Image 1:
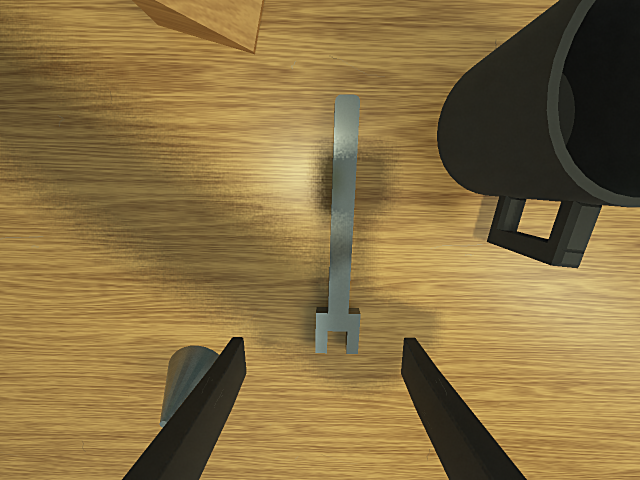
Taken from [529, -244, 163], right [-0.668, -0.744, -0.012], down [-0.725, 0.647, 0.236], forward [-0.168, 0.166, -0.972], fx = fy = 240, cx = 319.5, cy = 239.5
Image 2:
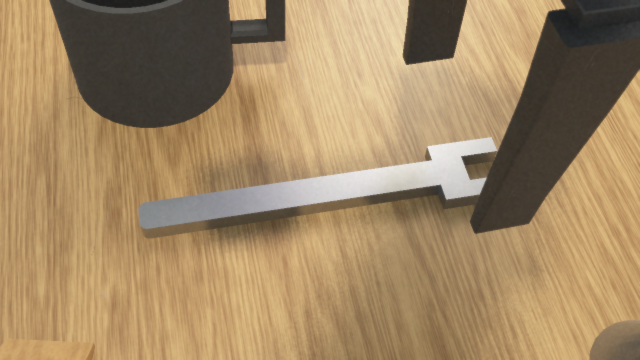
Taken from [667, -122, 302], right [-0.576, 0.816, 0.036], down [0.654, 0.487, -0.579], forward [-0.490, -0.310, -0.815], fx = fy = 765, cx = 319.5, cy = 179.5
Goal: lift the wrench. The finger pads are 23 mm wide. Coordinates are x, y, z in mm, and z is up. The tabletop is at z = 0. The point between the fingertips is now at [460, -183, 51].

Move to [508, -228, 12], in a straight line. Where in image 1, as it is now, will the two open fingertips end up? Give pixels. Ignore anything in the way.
[259, 225] and [393, 224]

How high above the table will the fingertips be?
12 mm

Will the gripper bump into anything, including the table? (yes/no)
no
